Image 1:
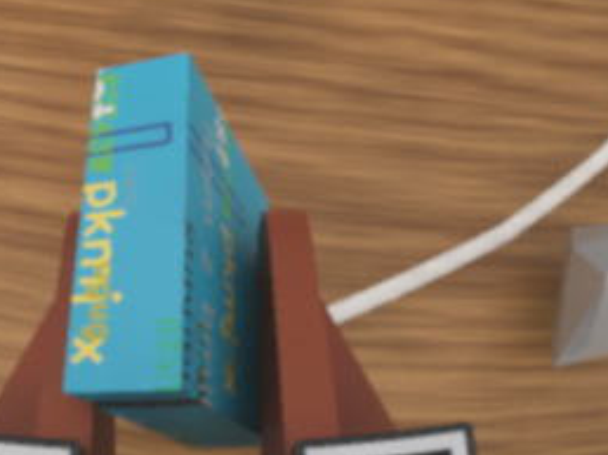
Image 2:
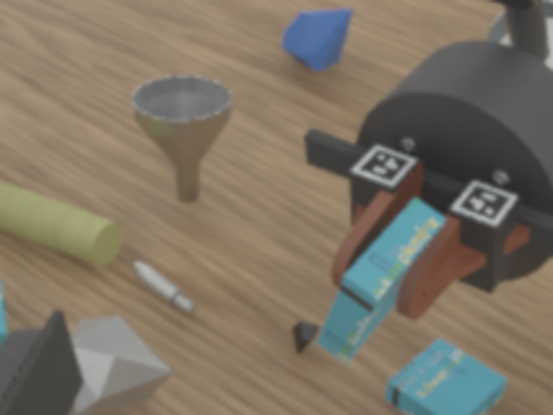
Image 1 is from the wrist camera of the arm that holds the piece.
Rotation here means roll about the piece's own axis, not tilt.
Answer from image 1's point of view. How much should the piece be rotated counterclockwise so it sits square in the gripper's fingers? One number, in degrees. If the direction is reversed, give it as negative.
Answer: -19

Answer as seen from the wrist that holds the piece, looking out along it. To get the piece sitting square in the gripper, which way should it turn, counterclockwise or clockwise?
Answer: Clockwise

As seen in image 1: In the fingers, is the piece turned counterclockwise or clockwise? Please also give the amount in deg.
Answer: 19° counterclockwise

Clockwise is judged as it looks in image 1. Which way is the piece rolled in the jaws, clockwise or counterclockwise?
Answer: Counterclockwise
